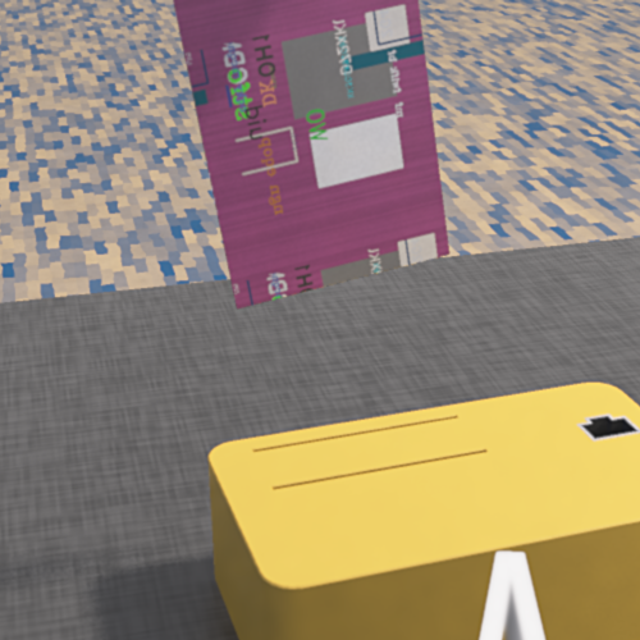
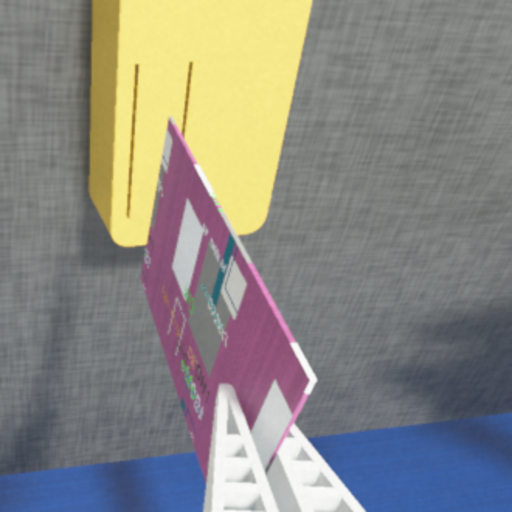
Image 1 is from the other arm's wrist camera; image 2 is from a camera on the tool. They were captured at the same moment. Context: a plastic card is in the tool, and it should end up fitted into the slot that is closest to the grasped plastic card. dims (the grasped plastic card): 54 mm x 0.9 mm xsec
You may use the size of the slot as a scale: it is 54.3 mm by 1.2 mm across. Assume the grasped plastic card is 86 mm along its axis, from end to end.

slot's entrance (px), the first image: (357, 432)
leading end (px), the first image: (344, 281)
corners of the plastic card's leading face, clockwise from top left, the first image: (241, 306), (443, 255), (444, 256), (242, 308)
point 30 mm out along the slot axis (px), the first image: (357, 325)
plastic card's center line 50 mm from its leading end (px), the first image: (310, 75)
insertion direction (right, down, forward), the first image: [0.02, 0.89, 0.46]
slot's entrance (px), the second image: (132, 148)
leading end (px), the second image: (154, 205)
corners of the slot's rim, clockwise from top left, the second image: (135, 68), (139, 68), (129, 217), (126, 217)
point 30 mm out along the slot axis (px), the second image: (160, 184)
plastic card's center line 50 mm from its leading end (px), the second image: (204, 332)
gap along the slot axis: 39.7 mm
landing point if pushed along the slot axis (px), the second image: (117, 154)
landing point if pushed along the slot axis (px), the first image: (344, 424)
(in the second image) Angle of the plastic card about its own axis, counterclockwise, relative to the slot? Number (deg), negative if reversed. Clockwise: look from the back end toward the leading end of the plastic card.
-2
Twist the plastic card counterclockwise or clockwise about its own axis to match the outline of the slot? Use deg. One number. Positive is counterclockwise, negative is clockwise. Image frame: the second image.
+2
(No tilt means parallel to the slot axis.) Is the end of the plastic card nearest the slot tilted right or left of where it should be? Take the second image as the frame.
right
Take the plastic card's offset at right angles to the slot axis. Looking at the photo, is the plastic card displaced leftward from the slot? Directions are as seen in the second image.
Yes
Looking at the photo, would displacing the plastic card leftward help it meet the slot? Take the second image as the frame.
No
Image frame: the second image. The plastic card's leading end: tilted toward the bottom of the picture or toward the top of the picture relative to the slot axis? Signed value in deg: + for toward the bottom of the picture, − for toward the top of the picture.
-8
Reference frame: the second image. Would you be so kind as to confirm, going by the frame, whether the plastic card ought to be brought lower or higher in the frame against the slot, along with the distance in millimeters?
Higher, 1.6 mm
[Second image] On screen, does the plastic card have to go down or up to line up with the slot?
Up
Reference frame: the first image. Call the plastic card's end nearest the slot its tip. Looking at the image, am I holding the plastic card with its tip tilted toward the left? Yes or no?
No
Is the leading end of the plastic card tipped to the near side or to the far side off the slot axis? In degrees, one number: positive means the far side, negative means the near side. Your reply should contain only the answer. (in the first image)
-2
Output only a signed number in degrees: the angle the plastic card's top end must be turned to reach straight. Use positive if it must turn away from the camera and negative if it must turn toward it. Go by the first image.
-2
